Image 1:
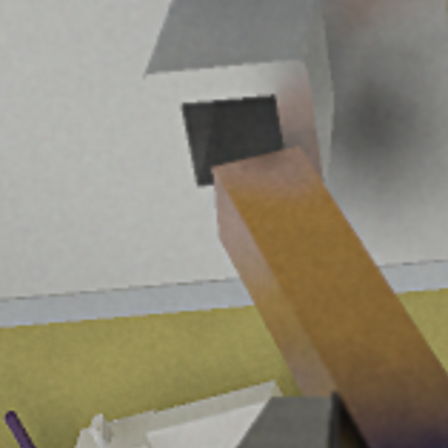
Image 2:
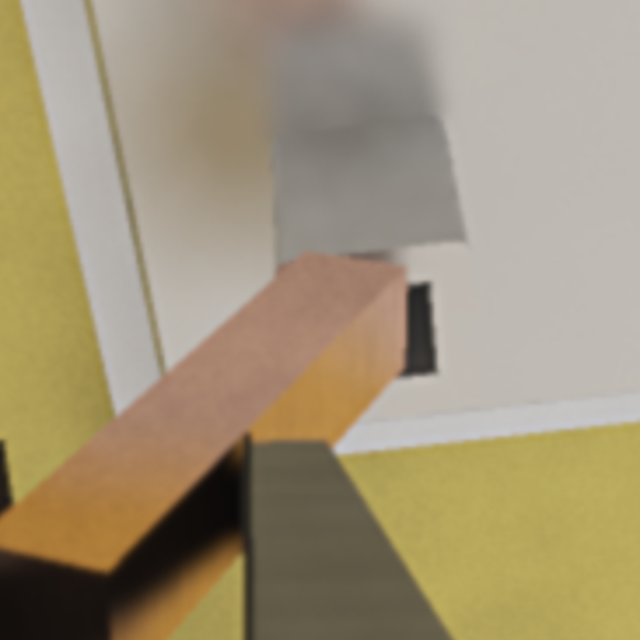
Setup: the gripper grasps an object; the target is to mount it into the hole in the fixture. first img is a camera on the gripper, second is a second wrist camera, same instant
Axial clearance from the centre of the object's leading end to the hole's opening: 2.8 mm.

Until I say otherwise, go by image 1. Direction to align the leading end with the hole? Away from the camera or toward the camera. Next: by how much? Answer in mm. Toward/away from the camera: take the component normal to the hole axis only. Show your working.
Image 1: leading end at [258, 192], hole at [235, 141]
Image 2: leading end at [355, 309], hole at [380, 334]
Let g be the gap along the axis, d the offset away from image 1's camera, and s the offset to the right in image 1
s ≈ 3.3 mm
In image 1 it looks 4.6 mm out along the axis: 0.47 g + 0.88 d - 0.02 s = 4.6
In image 2 it looks -2.4 mm out along the axis: 0.55 g - 0.79 d - 0.27 s = -2.4
Solving: g = 2.8 mm, d = 3.8 mm
Answer: 3.8 mm toward

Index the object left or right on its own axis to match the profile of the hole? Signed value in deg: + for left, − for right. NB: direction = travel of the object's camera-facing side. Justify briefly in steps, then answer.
Across its leading end, its midline runs from [215, 203] to [300, 181]
Matched to the hole, that would run from [216, 206] to [300, 178]
So it's rolled about 5° right
Answer: +5

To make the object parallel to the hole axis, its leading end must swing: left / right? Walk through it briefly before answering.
Leading end at [258, 192]
30 mm back along its center line: [374, 388]
If it were straight, that would be at [228, 366]
The difference has a component of 150.6 px right
At about 11.58 px/mm, that's 150.6 / 11.58 = 13.0 mm
Its rear end leans asin(13.0 / 30) = 26° that way, so its leading end points left
Answer: right

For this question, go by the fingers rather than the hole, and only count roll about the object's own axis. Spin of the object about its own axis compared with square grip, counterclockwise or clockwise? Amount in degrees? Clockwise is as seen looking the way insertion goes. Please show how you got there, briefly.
Across its leading end, its midline runs from [215, 203] to [300, 181]
Square in the fingers, that would run from [215, 203] to [300, 180]
So it's rolled about 1° clockwise
Answer: 1° clockwise

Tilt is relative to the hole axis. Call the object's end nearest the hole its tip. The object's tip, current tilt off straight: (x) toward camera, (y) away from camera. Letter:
x
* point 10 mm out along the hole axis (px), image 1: [225, 188]
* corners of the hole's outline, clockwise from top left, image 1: [180, 103], [275, 94], [289, 178], [197, 187]
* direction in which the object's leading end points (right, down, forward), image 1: [-0.41, -0.58, 0.71]
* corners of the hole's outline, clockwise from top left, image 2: [319, 294], [431, 281], [438, 374], [331, 386]
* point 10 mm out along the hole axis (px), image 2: [387, 400]
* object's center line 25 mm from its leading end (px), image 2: [233, 431]
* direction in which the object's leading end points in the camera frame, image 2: [0.38, -0.48, 0.79]
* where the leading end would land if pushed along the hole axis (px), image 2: [353, 292]
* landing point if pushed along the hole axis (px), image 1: [260, 179]

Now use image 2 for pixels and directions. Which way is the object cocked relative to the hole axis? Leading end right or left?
right
